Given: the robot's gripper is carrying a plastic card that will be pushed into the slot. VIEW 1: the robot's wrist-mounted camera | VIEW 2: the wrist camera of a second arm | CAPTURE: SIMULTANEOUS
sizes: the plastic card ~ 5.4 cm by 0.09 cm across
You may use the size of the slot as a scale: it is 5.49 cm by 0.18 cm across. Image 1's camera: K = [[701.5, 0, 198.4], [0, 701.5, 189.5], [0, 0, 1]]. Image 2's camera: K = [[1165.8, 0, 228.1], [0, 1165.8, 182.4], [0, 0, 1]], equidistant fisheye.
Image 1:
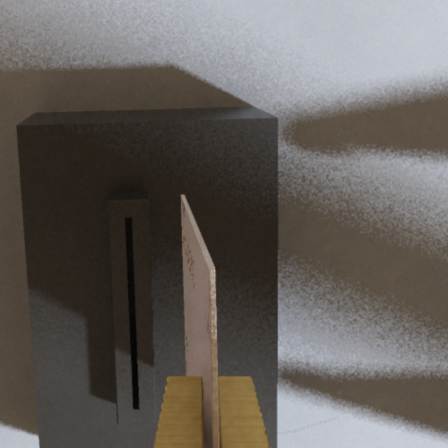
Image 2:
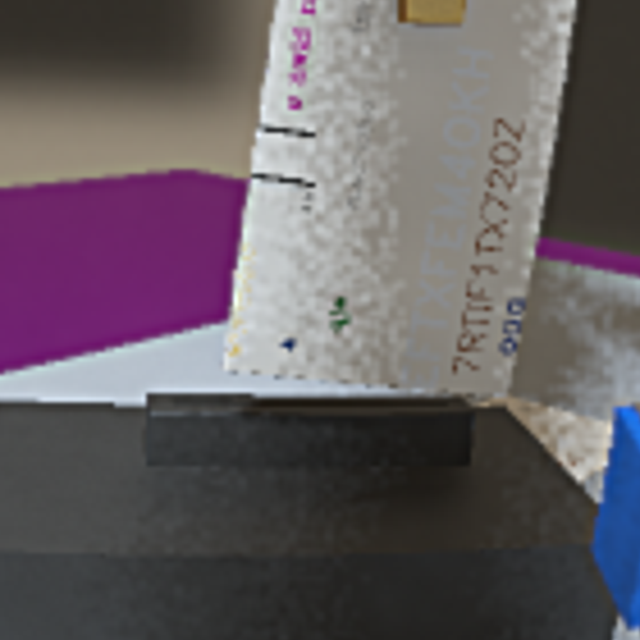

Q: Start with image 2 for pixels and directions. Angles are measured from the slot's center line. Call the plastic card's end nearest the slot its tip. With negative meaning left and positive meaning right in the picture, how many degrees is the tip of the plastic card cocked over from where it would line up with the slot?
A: -5°
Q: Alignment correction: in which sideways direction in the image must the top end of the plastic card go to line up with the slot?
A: Left
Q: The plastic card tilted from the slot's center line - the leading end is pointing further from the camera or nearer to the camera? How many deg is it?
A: nearer, 3°
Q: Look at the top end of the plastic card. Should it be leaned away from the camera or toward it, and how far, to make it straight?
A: Toward the camera, 3 degrees
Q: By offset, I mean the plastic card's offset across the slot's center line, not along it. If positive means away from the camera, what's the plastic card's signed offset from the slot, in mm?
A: -12 mm
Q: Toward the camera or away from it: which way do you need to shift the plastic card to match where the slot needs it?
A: Away
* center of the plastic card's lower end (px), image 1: [185, 298]
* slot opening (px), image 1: [132, 316]
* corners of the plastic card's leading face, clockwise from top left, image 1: [180, 200], [184, 200], [190, 394], [186, 394]
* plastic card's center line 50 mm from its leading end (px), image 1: [198, 368]
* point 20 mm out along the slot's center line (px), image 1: [132, 347]
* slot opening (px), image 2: [312, 403]
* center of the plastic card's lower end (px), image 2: [368, 385]
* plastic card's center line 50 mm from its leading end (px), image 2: [413, 112]
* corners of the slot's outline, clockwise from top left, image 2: [173, 400], [444, 401], [446, 404], [173, 403]
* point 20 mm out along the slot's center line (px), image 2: [319, 304]
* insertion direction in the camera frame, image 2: [-0.05, 0.99, 0.16]
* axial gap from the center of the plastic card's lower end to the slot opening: 0.009 m
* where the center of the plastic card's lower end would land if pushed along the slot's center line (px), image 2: [364, 429]
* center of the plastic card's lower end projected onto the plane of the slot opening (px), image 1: [183, 287]
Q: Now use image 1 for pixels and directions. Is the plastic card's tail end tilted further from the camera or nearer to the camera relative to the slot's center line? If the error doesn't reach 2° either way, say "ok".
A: nearer
